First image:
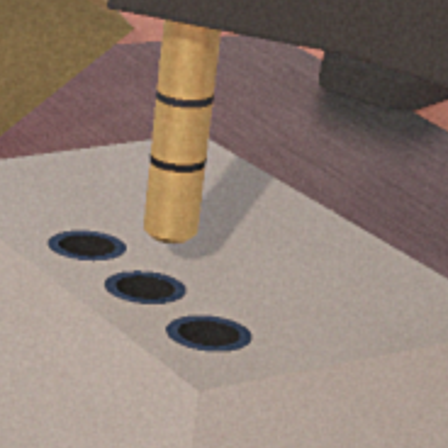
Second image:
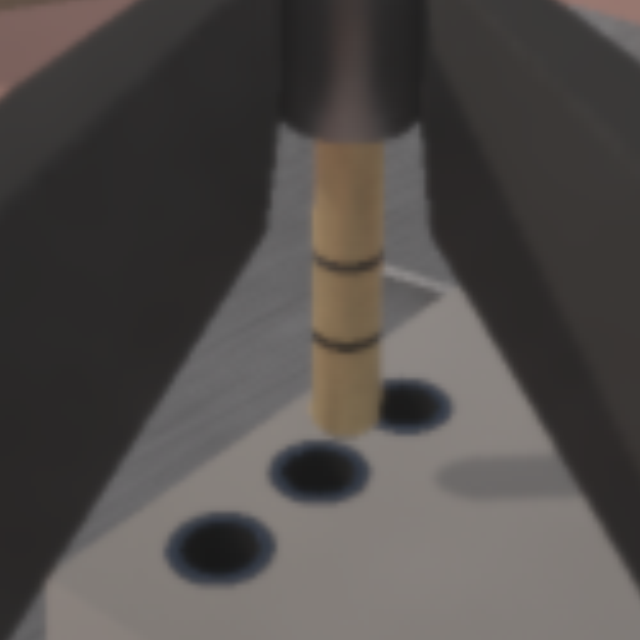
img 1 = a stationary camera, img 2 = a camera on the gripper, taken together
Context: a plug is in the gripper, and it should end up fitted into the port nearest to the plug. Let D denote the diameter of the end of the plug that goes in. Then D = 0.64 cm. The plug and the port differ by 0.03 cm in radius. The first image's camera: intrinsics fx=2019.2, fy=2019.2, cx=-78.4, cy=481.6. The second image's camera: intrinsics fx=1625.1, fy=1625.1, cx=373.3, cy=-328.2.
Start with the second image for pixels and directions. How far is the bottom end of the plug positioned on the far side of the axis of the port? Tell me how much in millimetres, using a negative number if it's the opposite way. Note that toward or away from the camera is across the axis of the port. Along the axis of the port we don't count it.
-1.6

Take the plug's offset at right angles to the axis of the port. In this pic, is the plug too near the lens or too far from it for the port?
Too near

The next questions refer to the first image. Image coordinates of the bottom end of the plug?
[169, 236]

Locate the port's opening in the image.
[145, 287]

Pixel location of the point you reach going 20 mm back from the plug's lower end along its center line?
[187, 68]

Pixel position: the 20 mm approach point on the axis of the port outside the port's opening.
[162, 122]

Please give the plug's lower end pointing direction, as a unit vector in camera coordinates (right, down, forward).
[-0.04, 0.87, 0.49]

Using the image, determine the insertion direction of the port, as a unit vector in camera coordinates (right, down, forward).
[-0.04, 0.87, 0.49]

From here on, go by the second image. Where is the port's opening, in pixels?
[319, 471]

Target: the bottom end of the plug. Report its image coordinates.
[345, 424]

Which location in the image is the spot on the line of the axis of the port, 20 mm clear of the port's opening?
[321, 271]

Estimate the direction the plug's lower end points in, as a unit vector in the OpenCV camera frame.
[-0.02, 0.99, 0.14]

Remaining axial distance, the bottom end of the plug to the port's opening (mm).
5.9 mm

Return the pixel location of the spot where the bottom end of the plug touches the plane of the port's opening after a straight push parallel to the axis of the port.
[344, 482]

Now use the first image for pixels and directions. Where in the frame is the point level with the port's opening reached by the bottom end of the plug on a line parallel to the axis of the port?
[164, 283]
